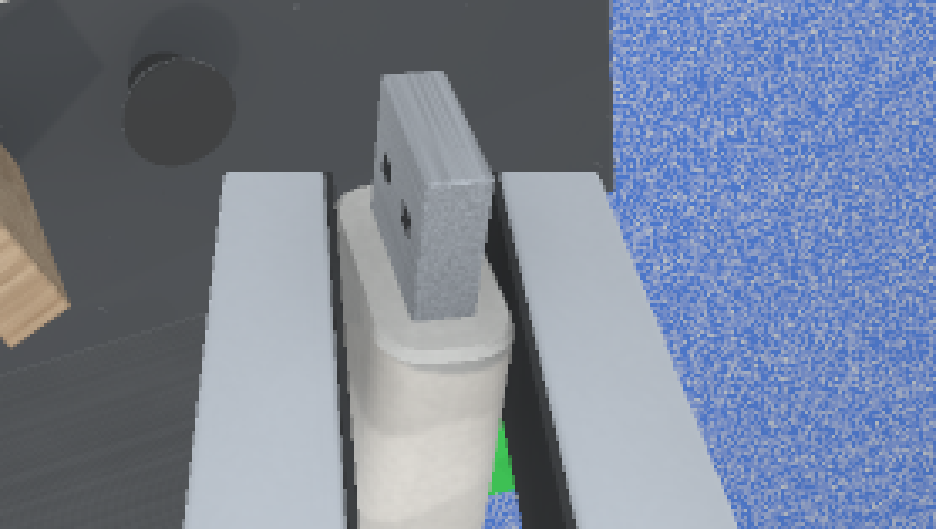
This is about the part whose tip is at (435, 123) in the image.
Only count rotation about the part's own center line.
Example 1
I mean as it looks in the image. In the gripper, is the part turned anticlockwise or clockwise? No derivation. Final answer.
Anticlockwise
